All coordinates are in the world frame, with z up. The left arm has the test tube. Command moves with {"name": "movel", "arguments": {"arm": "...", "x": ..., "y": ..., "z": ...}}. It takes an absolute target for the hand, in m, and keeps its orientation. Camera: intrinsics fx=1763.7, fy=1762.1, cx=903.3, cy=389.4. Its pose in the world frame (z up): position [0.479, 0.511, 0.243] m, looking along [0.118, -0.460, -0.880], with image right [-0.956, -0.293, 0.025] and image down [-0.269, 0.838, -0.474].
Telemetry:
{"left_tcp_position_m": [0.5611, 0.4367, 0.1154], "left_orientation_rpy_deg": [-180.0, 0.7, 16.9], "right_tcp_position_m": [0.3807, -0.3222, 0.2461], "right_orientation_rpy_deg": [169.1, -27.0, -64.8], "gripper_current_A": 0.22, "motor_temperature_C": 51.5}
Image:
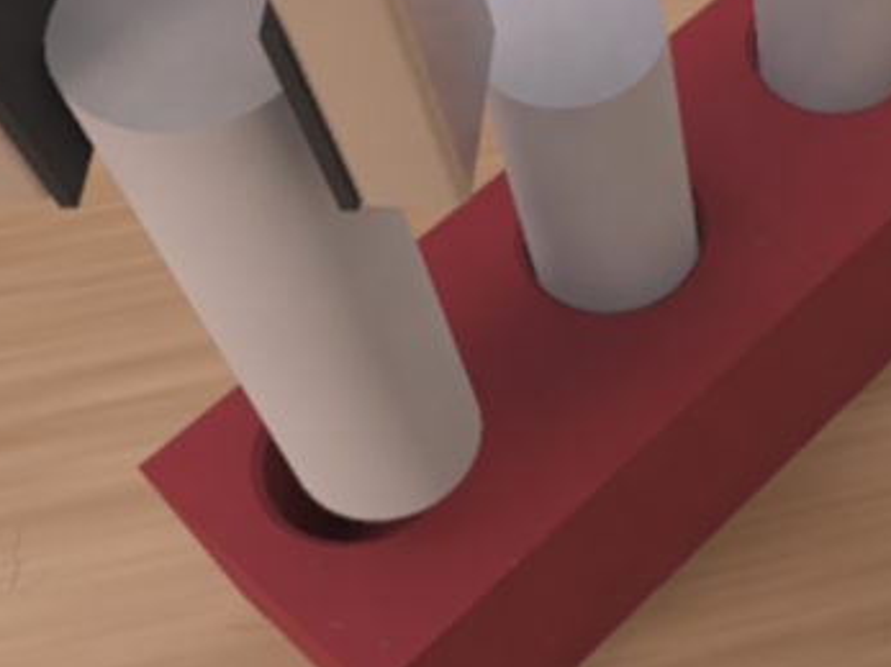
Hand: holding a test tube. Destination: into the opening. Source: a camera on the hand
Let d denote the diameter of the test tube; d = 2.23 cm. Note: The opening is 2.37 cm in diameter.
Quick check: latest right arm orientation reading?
[169.1, -27.0, -64.8]
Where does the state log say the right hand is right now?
[0.3807, -0.3222, 0.2461]
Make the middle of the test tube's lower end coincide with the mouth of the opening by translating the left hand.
{"name": "movel", "arguments": {"arm": "left", "x": 0.5683, "y": 0.4360, "z": 0.1059}}
